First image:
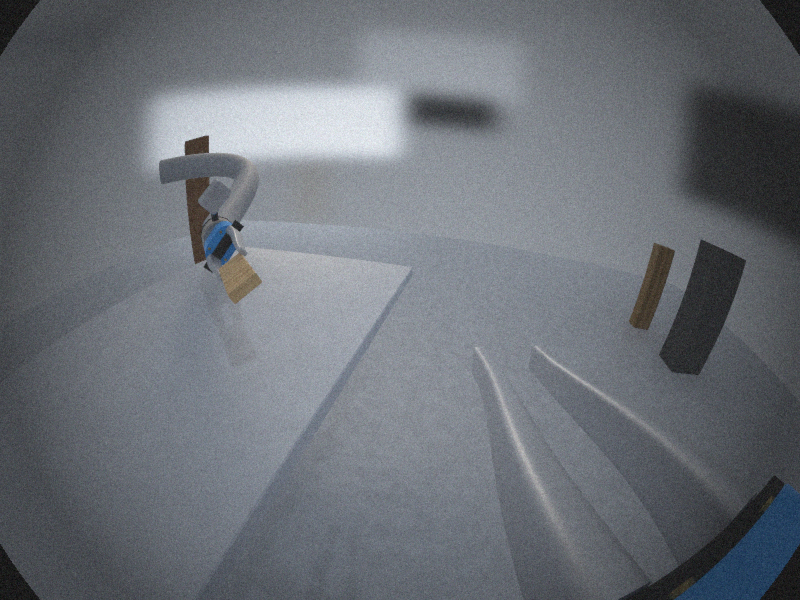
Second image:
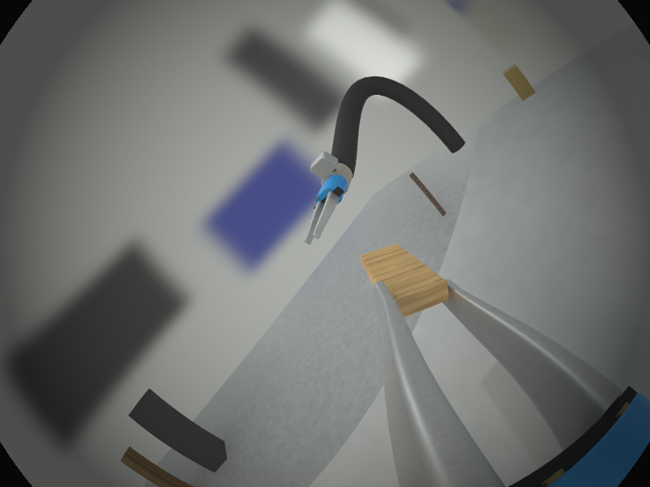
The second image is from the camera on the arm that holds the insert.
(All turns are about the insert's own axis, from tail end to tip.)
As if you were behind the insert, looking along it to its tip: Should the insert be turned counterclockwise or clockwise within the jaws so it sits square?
clockwise
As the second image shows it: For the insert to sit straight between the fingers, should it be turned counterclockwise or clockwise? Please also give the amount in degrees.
clockwise, 19 deg
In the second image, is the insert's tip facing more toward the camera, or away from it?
away
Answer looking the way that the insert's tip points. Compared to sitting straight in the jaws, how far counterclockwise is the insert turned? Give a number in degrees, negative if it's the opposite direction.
19
